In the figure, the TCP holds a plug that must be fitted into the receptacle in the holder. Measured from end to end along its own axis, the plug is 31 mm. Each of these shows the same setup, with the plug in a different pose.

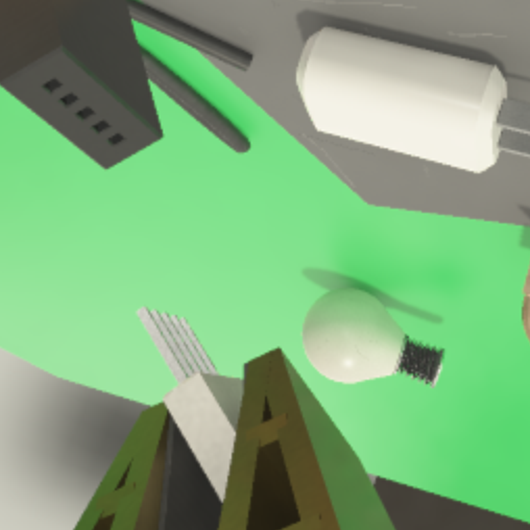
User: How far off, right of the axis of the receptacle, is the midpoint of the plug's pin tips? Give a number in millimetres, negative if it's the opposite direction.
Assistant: 3.3
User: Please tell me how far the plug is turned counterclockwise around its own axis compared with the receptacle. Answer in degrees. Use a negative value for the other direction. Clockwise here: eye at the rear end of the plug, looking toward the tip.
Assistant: -5
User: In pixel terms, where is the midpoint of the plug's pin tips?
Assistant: (162, 315)

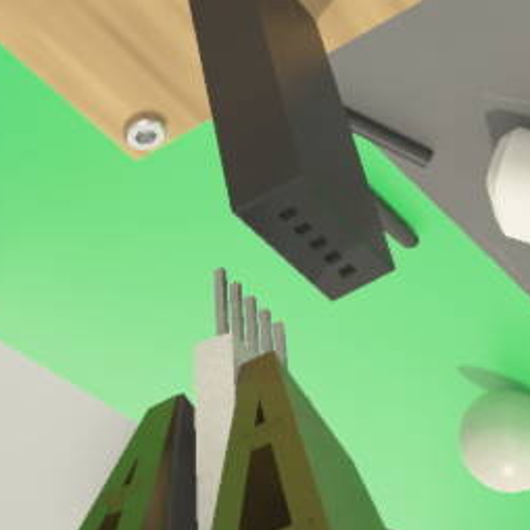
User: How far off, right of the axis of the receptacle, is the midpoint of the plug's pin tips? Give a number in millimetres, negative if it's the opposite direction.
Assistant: -8.9
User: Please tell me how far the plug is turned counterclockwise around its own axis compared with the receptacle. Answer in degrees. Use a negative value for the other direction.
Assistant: -2
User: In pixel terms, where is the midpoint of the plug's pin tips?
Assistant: (250, 298)

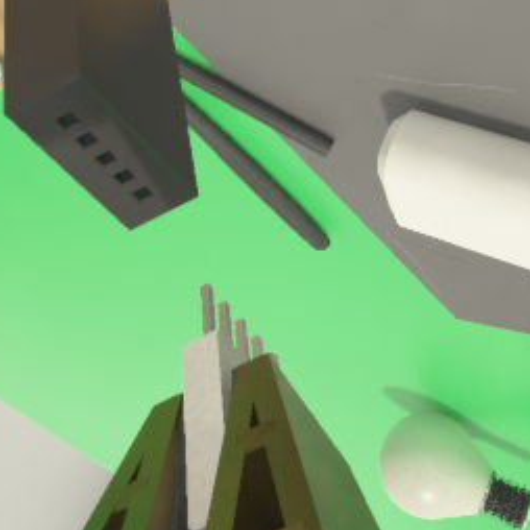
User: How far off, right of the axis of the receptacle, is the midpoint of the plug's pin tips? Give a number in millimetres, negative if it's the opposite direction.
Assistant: 12.2
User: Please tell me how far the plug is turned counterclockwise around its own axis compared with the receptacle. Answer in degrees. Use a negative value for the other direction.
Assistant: 3
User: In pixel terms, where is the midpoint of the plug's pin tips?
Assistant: (240, 321)

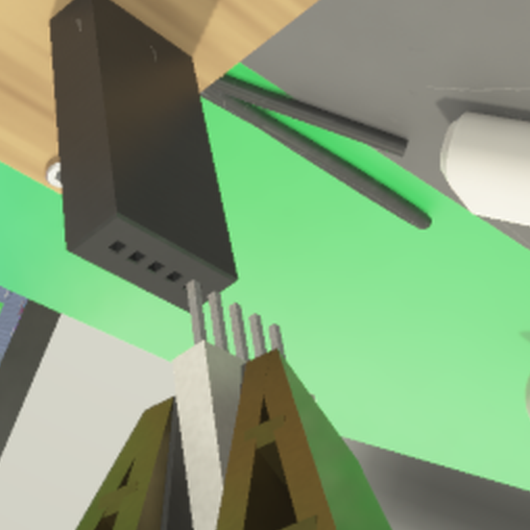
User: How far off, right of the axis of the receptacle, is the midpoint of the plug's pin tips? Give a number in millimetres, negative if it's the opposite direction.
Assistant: 8.7
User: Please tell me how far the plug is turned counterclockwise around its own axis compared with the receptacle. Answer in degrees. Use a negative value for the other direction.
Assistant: 0
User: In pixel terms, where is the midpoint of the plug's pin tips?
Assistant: (234, 305)

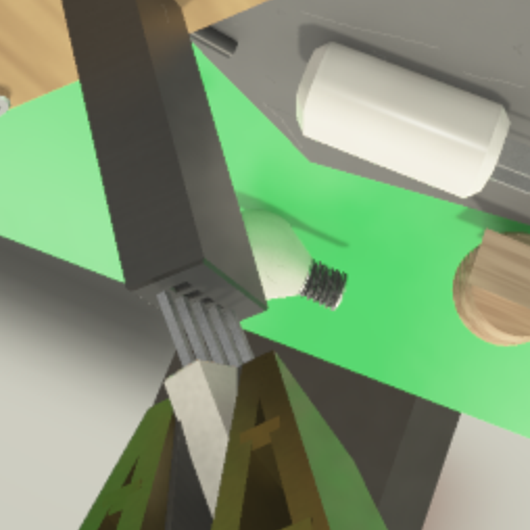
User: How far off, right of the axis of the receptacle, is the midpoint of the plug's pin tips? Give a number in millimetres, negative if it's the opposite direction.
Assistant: -0.6
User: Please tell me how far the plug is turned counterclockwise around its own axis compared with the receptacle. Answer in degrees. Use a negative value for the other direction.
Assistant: 12
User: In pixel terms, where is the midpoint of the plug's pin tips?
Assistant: (197, 303)

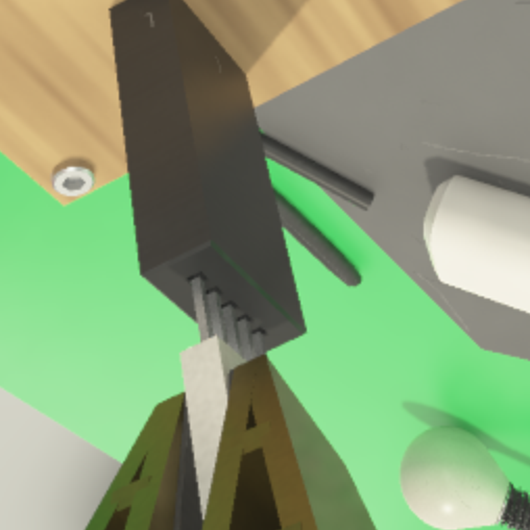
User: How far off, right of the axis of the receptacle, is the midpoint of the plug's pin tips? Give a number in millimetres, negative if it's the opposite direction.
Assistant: 0.0
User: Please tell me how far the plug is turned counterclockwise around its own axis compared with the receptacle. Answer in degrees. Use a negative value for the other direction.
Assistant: 0
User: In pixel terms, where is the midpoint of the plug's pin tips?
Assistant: (228, 309)

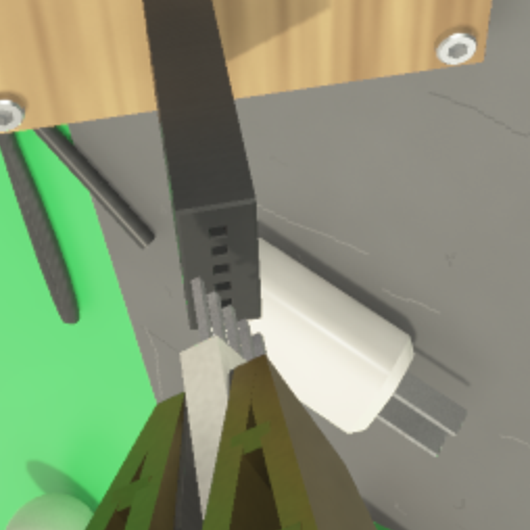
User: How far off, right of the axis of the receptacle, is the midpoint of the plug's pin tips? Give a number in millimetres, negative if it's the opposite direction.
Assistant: 0.0
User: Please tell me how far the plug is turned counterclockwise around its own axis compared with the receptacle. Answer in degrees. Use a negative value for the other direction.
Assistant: 27
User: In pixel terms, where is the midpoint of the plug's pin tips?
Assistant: (228, 309)

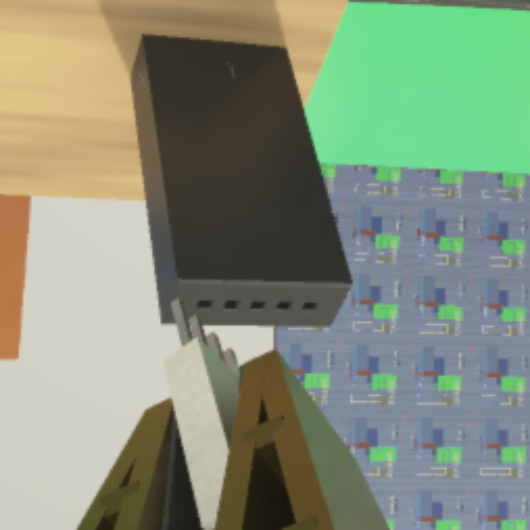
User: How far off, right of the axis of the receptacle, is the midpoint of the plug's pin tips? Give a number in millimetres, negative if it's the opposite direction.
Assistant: -6.2
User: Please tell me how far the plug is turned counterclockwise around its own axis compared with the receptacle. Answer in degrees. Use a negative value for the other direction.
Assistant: -43
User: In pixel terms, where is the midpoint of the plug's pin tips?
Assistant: (211, 336)
